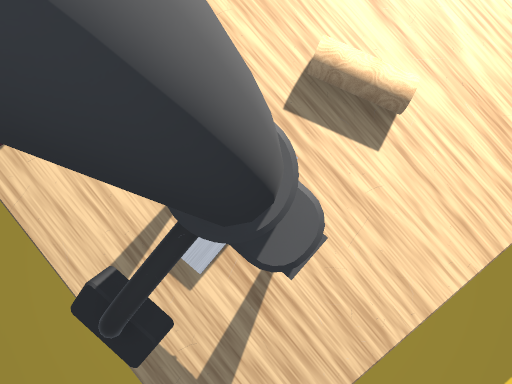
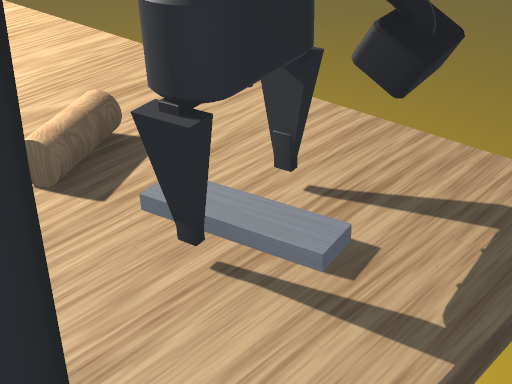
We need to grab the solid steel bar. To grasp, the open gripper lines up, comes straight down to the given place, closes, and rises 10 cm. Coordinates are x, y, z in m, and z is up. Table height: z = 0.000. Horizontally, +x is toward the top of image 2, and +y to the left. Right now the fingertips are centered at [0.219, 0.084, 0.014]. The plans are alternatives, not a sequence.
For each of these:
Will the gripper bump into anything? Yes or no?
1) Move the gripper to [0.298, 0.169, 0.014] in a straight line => No
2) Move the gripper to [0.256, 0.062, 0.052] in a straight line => No
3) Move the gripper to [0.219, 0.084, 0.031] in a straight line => No
